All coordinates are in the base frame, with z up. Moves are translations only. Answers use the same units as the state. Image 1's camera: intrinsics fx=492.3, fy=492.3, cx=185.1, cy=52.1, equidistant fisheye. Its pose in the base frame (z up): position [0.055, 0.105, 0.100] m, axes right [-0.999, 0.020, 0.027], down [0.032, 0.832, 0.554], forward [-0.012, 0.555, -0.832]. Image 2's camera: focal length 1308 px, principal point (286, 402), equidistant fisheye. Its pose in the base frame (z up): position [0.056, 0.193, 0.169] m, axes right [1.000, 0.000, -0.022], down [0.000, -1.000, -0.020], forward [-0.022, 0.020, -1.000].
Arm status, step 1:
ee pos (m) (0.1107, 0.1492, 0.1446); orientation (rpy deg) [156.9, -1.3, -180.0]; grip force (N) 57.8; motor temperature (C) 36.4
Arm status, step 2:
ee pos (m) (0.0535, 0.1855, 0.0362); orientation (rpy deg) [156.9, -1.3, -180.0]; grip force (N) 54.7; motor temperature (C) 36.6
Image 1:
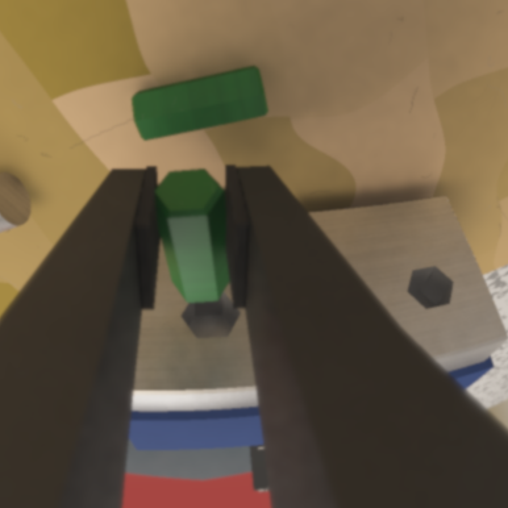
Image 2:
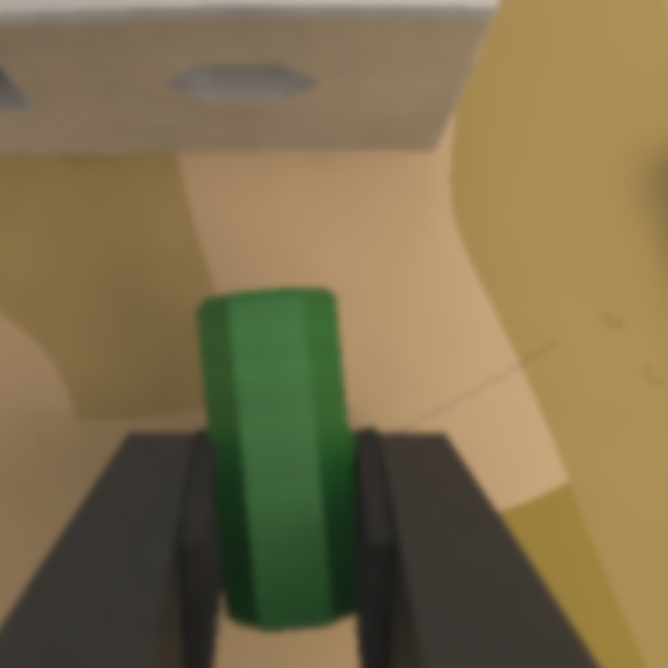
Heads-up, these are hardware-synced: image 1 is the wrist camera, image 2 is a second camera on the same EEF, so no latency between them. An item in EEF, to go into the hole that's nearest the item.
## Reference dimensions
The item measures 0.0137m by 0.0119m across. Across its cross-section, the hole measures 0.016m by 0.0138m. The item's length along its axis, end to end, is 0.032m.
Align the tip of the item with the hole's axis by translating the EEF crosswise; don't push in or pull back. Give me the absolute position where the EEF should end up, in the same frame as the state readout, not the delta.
(0.0510, 0.1855, 0.0347)
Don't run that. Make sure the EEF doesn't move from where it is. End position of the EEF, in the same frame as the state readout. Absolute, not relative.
(0.0535, 0.1855, 0.0362)
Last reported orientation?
[156.9, -1.3, -180.0]
